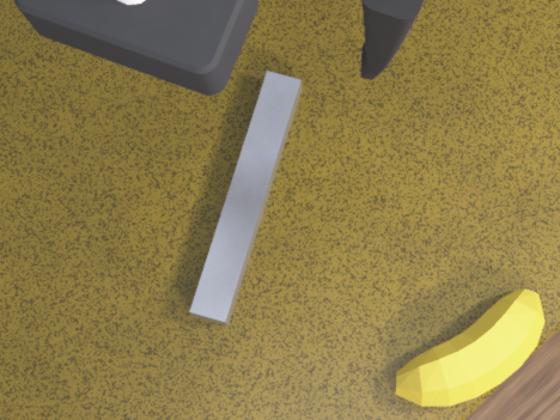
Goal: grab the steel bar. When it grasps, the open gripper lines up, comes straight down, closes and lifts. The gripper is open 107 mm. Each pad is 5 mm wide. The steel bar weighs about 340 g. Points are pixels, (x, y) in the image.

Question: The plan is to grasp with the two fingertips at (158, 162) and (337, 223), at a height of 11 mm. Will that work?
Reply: Yes.
